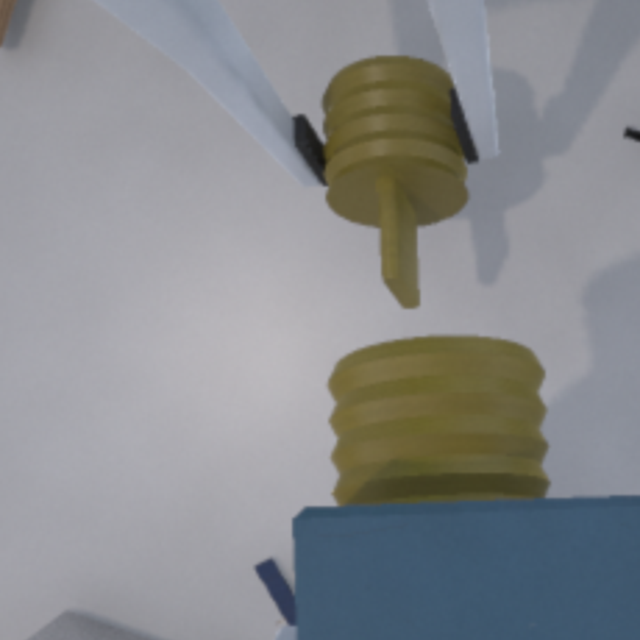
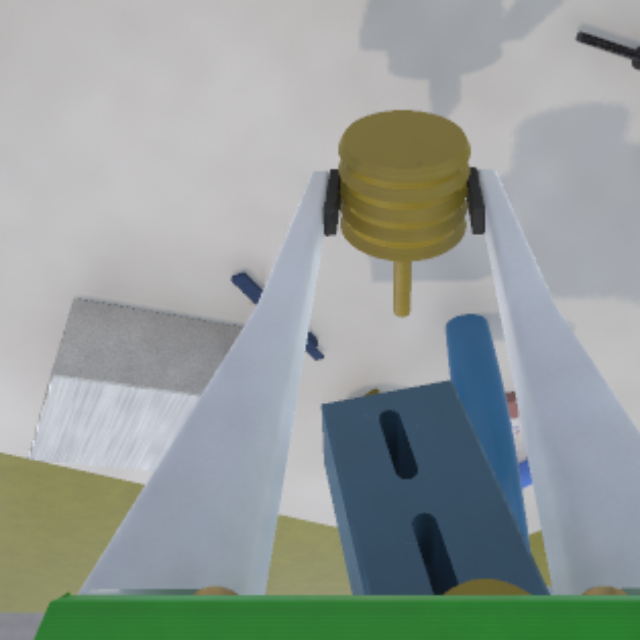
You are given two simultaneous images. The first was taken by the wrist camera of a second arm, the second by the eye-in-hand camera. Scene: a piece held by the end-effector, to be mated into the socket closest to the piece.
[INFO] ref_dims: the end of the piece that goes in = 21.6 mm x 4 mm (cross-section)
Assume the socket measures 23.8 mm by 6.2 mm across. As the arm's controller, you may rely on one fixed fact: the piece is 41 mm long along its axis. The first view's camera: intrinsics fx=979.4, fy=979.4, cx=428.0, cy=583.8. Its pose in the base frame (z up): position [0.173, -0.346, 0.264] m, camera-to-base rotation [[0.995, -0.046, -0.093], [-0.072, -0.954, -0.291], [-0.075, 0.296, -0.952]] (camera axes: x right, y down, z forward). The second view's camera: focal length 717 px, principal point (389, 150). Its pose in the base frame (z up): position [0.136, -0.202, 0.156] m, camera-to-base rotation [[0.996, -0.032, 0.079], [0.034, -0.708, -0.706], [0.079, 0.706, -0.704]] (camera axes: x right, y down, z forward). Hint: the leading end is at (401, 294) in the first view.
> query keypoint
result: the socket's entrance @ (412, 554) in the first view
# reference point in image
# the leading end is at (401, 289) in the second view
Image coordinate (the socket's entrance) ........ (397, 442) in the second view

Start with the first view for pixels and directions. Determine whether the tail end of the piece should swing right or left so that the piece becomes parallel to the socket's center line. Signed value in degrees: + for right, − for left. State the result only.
0
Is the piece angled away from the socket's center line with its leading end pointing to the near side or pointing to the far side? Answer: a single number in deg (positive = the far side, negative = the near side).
0
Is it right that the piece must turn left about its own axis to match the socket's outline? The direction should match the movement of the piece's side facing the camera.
No
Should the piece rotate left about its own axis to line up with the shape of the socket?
No
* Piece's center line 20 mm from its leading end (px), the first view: (397, 195)
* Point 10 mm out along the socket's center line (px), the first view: (410, 505)
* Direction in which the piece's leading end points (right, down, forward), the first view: [0.04, 1.00, -0.02]
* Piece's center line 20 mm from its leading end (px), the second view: (403, 218)
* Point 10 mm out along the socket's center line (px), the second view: (398, 416)
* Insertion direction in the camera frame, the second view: [-0.01, 0.89, 0.45]
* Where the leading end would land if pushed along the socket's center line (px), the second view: (398, 444)
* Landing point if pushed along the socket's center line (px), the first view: (413, 554)
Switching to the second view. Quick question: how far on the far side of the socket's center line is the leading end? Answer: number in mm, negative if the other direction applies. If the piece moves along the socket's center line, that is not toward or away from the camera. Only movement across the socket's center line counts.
-0.6
